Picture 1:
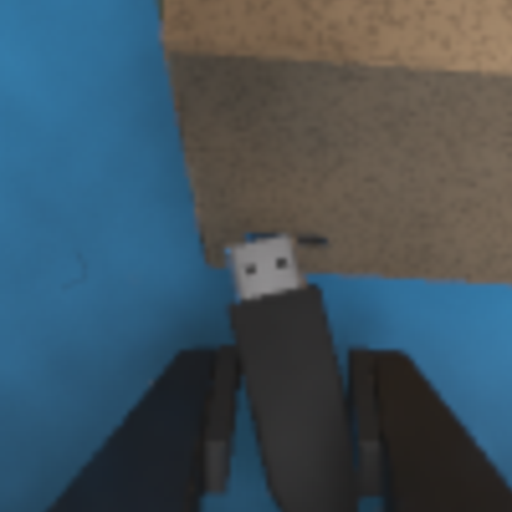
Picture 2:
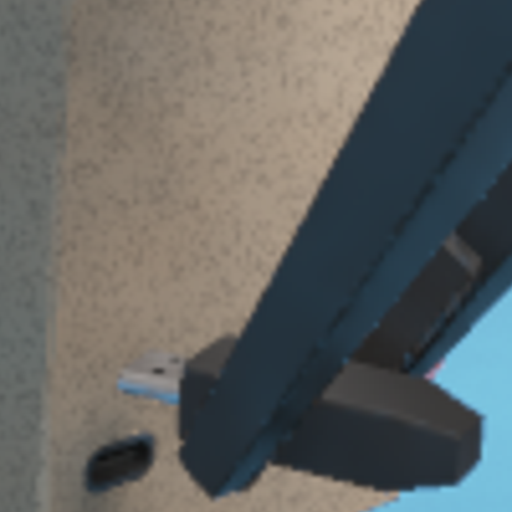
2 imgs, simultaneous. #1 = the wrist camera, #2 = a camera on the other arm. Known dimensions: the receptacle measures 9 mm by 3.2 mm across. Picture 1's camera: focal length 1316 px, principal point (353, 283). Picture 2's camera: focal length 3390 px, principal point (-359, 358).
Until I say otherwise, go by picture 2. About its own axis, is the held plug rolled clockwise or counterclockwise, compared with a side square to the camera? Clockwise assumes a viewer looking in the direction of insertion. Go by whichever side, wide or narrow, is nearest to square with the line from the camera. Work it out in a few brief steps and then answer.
Across its leading end, its midline runs from (133, 381) to (135, 358)
Square to the camera, that would run from (131, 382) to (137, 357)
So it's rolled about 24° counterclockwise
So: counterclockwise

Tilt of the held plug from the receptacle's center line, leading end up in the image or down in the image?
down

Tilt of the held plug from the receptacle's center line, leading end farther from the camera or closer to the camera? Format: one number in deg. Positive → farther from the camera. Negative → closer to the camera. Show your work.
If it were straight, the held plug would be seen about 53° from end-on
It's seen about 68° from end-on
Its rear end leans 68 - 53 = 15° farther from the camera, so its leading end points closer to the camera
So: -15

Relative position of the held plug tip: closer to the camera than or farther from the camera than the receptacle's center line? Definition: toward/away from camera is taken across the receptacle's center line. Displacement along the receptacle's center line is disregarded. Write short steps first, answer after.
Picture 2: leading end at (134, 369), receptacle at (120, 462)
Picture 1: leading end at (260, 241), receptacle at (287, 239)
Let g be the gap along the axis, d the offset away from picture 2's camera, and s the offset downward in picture 2
s ≈ -9.1 mm
In picture 2 it looks -1.9 mm out along the axis: 0.8 g + 0.6 d + 0.01 s = -1.9
In picture 1 it looks -3.1 mm across the axis (right is positive): 0.9 d - 0.44 s = -3.1
Solving: g = 3.7 mm, d = -7.9 mm
So: closer
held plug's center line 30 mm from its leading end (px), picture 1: (318, 497)
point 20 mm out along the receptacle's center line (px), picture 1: (277, 397)
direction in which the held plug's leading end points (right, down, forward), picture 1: [-0.23, -0.95, 0.19]
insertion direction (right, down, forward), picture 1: [0.05, -0.97, 0.24]
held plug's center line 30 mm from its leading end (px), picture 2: (427, 440)
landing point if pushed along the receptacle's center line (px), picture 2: (105, 359)
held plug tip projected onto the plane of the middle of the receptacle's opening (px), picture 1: (262, 210)

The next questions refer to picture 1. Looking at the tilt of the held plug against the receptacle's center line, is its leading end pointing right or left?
left

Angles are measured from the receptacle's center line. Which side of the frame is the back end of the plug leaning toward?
Right

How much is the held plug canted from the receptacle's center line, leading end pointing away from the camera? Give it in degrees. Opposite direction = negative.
-1

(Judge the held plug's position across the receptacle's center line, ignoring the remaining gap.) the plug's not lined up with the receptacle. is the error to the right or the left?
to the left
